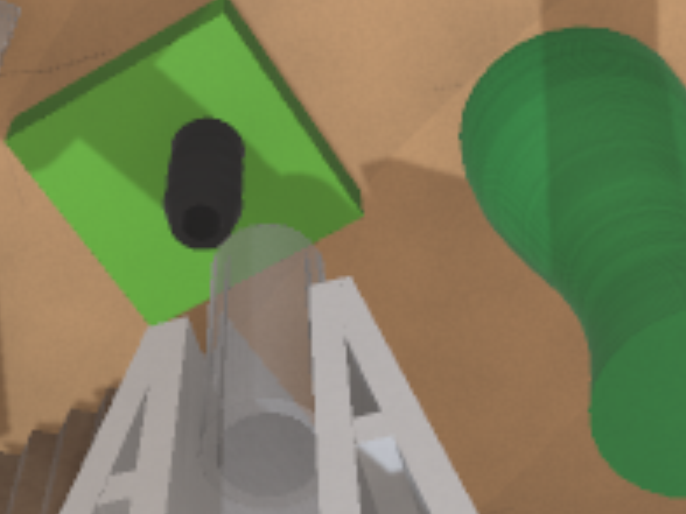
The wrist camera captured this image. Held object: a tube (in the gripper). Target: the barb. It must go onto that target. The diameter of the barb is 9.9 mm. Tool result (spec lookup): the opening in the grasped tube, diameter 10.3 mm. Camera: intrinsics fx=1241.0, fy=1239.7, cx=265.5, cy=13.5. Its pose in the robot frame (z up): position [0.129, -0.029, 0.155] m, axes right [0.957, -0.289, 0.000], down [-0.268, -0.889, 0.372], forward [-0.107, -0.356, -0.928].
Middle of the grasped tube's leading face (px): (267,271)
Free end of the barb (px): (201,222)
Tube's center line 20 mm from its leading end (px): (268,377)
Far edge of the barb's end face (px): (200,250)
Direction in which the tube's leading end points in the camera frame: [0.00, -0.37, 0.93]
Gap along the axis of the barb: 1.3 mm
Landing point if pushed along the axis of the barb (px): (267,264)

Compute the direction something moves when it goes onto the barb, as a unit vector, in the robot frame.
[0.00, 0.00, -1.00]

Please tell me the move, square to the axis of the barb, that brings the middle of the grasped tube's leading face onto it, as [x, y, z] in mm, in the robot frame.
[-6.0, 8.0, 0.0]

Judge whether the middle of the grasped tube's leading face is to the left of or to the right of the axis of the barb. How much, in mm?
8.3 mm right

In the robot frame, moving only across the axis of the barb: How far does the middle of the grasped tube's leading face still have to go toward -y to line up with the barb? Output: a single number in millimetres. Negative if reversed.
-8.0

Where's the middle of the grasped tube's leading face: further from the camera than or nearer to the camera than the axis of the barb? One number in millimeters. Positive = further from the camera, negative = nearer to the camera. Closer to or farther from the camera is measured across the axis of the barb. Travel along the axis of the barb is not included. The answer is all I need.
5.5

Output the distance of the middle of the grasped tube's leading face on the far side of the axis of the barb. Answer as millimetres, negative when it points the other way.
5.5
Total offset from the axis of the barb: 10.0 mm
